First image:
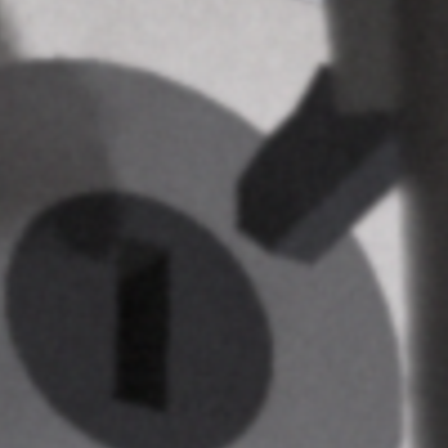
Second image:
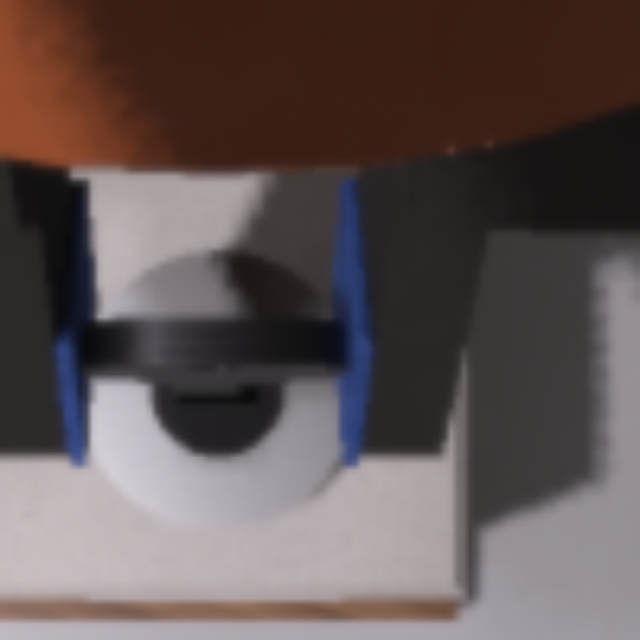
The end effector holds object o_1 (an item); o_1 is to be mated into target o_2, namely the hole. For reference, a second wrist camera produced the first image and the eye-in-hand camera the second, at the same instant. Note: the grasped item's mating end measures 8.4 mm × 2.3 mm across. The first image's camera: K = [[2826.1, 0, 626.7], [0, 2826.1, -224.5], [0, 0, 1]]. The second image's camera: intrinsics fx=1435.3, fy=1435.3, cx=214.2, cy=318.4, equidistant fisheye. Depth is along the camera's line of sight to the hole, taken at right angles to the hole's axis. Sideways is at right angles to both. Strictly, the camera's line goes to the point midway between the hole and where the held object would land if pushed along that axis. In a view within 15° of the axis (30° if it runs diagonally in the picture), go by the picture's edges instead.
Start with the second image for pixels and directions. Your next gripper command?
It's lined up and straight, so slide it straight in.
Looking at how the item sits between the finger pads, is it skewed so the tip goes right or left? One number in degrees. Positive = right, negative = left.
1
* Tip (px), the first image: (256, 211)
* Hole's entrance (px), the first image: (142, 323)
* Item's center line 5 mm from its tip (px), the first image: (312, 157)
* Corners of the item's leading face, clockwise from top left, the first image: (234, 182), (278, 194), (278, 241), (234, 229)
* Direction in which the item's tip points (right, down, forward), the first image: [-0.57, 0.57, 0.59]
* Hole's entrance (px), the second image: (218, 389)
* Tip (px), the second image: (218, 383)
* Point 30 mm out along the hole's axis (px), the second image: (218, 368)
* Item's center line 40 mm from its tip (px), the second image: (213, 345)
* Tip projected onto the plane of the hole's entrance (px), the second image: (218, 389)
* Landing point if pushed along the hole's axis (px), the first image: (143, 322)
